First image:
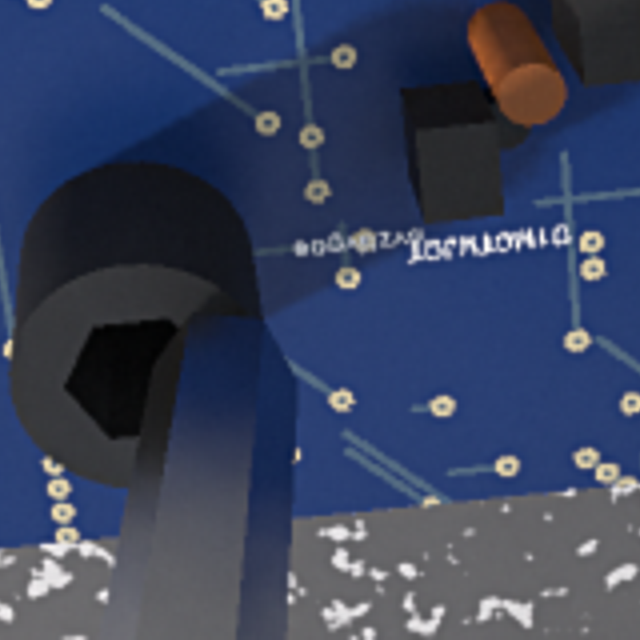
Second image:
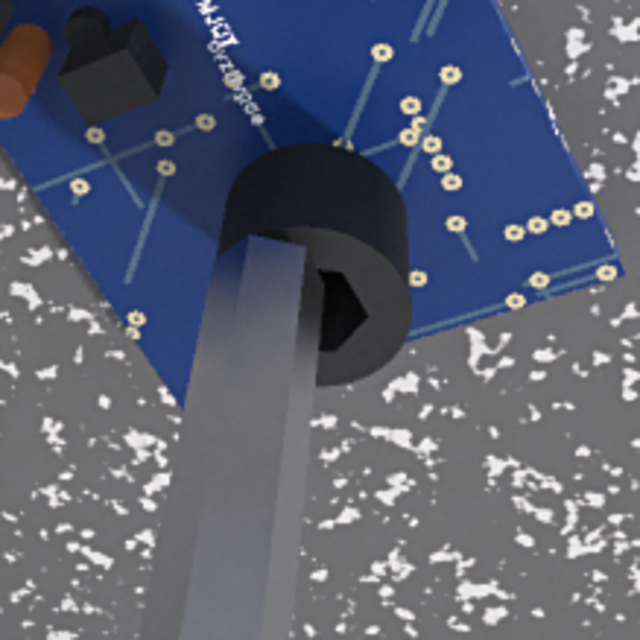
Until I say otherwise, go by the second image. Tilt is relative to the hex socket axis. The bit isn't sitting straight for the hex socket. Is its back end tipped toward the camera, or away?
Away
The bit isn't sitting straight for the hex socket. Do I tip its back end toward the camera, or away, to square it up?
Toward
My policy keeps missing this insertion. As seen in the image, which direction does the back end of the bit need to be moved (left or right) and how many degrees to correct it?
Right, 2 degrees
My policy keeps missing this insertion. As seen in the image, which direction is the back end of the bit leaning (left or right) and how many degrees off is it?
Left, 2 degrees
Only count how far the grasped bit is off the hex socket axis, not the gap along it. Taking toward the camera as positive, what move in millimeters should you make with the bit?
-4.4 mm
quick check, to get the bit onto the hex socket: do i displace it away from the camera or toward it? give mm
away from the camera, 4.4 mm
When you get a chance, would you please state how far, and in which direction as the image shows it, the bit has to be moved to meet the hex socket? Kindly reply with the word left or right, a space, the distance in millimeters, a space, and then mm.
right 3.5 mm
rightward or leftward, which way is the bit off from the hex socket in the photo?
leftward
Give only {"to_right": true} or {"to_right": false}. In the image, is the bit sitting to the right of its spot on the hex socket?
{"to_right": false}
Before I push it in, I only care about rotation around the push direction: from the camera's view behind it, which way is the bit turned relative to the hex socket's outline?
Clockwise
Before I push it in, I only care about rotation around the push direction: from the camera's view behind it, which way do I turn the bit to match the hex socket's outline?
Counterclockwise
